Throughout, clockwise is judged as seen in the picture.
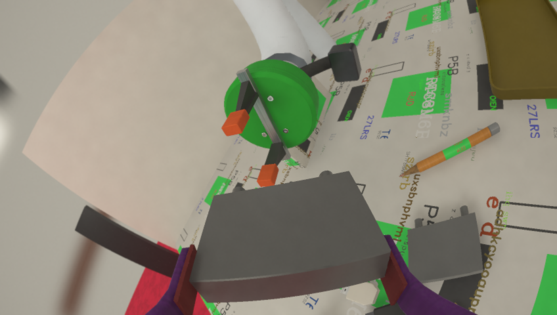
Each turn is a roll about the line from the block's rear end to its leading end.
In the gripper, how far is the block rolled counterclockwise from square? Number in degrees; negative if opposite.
9
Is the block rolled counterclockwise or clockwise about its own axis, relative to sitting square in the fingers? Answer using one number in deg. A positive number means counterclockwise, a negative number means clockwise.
9
